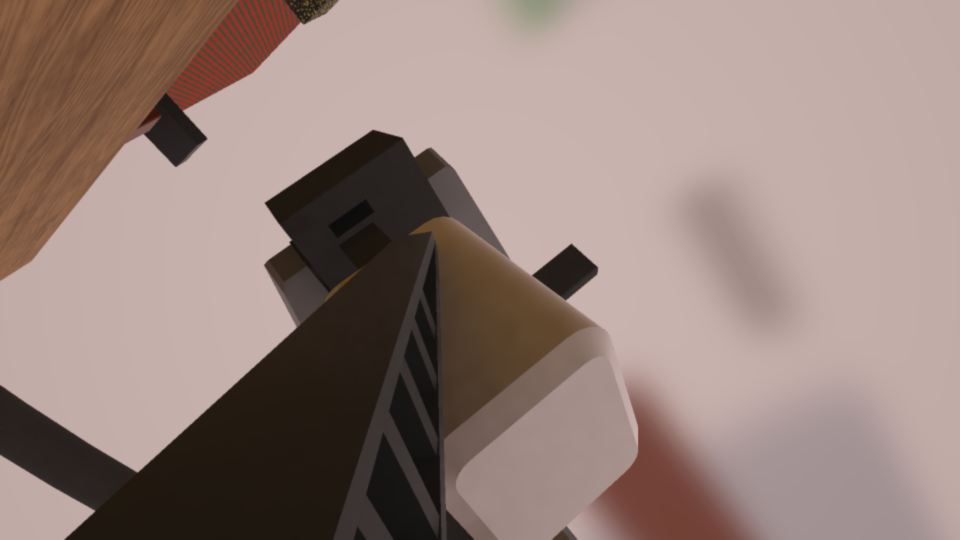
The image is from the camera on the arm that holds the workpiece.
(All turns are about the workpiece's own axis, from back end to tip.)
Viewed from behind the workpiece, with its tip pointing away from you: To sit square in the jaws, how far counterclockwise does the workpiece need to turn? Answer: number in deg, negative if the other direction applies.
-10
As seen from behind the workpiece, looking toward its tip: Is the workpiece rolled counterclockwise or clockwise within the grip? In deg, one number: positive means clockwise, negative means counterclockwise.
-10
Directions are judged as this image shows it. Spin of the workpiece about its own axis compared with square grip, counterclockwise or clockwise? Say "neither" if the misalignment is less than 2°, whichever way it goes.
Counterclockwise
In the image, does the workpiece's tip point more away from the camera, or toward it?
Away
